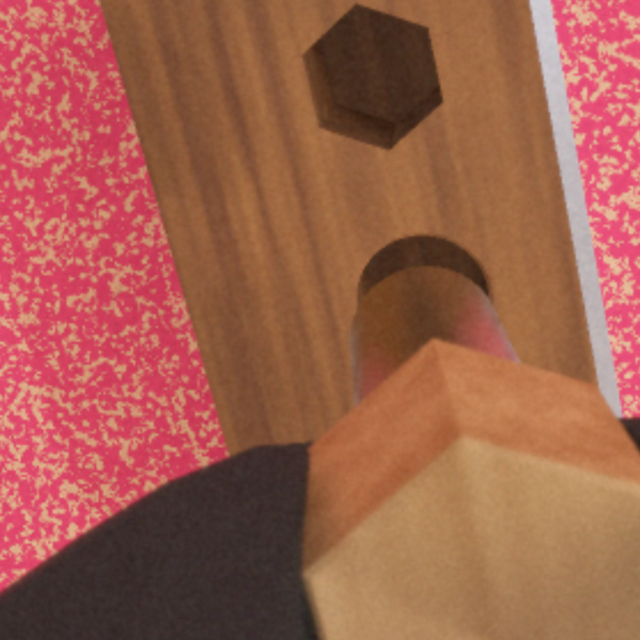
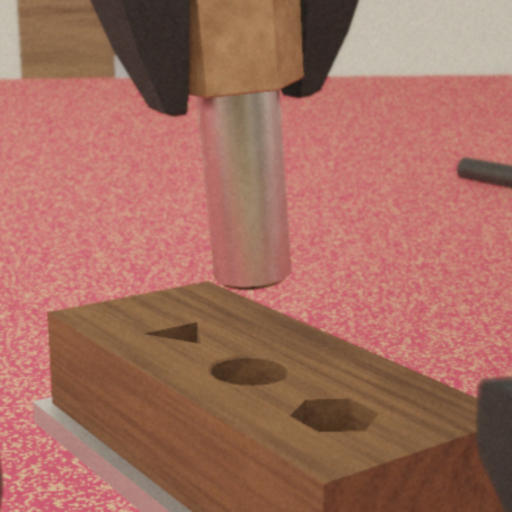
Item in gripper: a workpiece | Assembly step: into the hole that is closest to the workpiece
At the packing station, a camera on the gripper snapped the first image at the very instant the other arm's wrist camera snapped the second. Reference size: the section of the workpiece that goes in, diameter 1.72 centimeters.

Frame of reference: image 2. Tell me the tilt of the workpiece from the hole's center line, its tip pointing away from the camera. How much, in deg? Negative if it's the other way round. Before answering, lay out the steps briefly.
If it were straight, the workpiece would be seen about 73° from end-on
It's seen about 70° from end-on
Its rear end leans 73 - 70 = 3° toward the camera, so its tip points away from the camera
Answer: 3
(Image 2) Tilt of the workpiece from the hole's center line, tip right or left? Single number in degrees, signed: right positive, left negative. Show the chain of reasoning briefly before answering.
Tip at [253, 278]
50 mm back along its center line: [233, 45]
If it were straight, that would be at [256, 42]
The difference has a component of 23.1 px left
At about 4.95 px/mm, that's 23.1 / 4.95 = 4.7 mm
Its rear end leans asin(4.7 / 50) = 5° that way, so its tip points right
Answer: 5
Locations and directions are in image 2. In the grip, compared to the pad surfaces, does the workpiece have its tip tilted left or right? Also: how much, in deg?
Right, 2 deg
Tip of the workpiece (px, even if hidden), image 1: [424, 335]
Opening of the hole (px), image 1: [422, 301]
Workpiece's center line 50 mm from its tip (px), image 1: [479, 537]
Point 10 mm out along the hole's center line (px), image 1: [420, 324]
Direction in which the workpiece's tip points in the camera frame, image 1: [-0.08, -0.31, 0.95]
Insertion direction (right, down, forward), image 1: [0.03, -0.32, 0.95]
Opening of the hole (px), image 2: [249, 369]
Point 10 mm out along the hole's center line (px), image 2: [250, 328]
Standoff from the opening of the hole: 22.8 mm
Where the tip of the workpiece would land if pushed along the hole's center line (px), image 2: [251, 374]
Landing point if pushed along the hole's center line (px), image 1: [428, 280]
